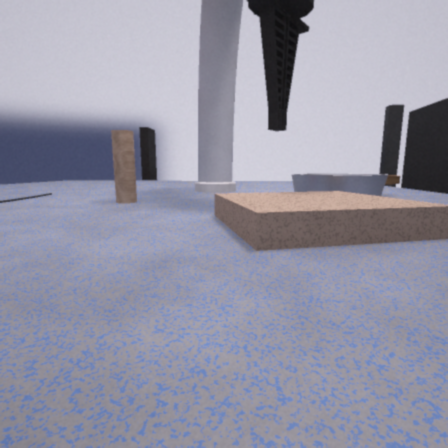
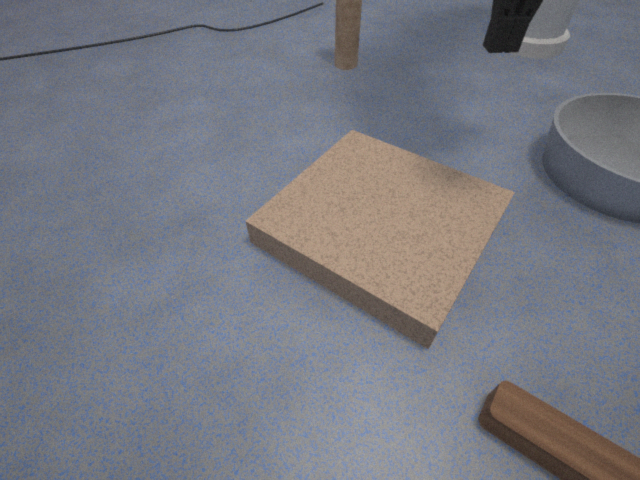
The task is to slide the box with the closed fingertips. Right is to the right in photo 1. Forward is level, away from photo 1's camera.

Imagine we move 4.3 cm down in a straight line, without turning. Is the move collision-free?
Yes.
